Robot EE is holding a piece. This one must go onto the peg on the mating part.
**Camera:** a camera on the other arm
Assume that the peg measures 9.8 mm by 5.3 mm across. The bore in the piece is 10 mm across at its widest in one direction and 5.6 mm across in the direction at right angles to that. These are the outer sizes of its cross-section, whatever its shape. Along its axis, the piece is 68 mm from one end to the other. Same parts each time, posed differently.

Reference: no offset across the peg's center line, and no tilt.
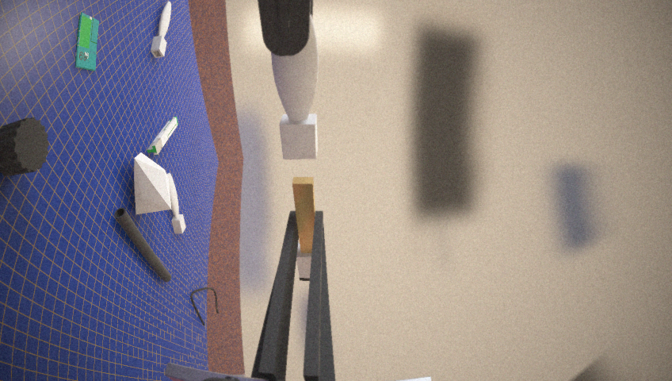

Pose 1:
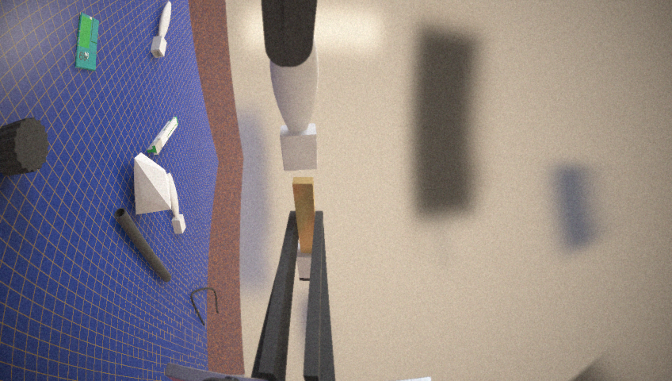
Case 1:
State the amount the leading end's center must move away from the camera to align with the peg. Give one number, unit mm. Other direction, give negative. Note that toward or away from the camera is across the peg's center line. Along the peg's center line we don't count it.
3.7
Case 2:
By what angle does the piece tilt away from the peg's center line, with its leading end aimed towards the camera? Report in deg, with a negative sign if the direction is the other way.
0
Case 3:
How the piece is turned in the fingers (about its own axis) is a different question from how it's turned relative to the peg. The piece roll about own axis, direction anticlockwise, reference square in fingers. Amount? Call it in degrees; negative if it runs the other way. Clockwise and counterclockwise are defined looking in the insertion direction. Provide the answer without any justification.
-1
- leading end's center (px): [300, 163]
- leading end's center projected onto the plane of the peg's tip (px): [302, 185]
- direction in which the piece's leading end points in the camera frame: [-0.01, 0.77, 0.64]
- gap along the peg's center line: 12.1 mm

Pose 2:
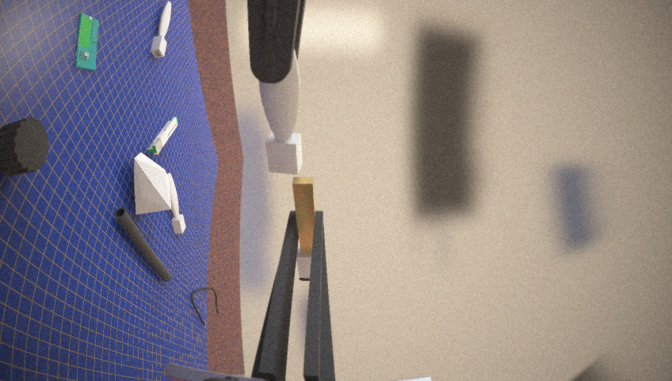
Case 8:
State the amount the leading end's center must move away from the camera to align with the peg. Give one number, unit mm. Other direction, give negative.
-8.1
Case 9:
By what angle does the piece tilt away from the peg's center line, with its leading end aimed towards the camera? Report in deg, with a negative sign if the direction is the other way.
0
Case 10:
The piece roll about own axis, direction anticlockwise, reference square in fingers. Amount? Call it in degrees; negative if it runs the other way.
-4
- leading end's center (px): [285, 167]
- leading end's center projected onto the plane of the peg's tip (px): [286, 172]
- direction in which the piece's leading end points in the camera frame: [-0.02, 0.78, 0.63]
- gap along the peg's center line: 2.7 mm

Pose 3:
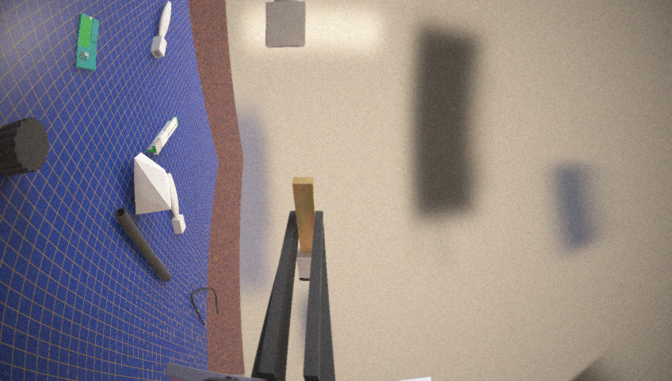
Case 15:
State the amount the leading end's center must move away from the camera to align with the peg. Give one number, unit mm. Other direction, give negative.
-2.9
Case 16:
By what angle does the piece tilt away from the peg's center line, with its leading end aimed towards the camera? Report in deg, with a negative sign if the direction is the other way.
15
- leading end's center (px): [285, 46]
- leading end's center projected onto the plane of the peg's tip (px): [295, 177]
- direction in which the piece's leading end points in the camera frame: [-0.02, 0.91, 0.41]
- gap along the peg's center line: 62.5 mm
